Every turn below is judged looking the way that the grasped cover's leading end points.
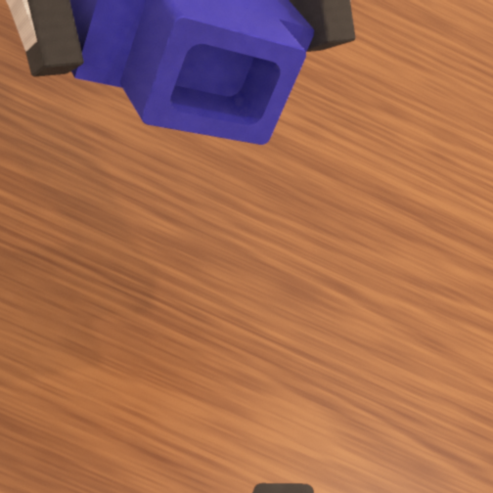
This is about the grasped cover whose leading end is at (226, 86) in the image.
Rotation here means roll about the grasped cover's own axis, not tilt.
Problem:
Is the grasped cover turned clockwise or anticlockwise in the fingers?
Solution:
Anticlockwise
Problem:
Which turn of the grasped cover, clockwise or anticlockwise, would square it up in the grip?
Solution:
Clockwise
